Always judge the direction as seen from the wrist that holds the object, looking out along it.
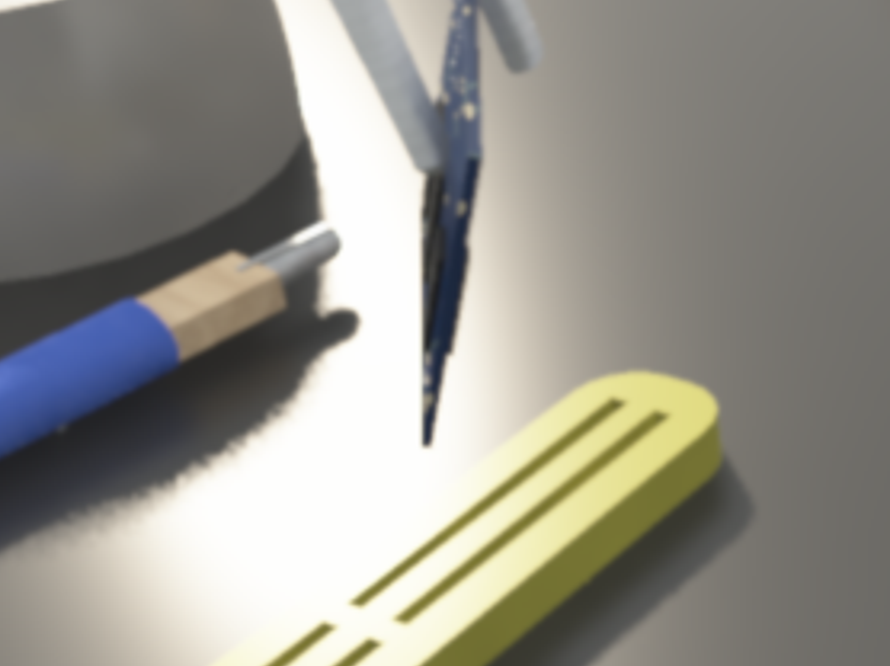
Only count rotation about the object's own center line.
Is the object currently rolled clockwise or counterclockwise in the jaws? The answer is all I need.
Counterclockwise

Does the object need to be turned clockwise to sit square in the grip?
Yes
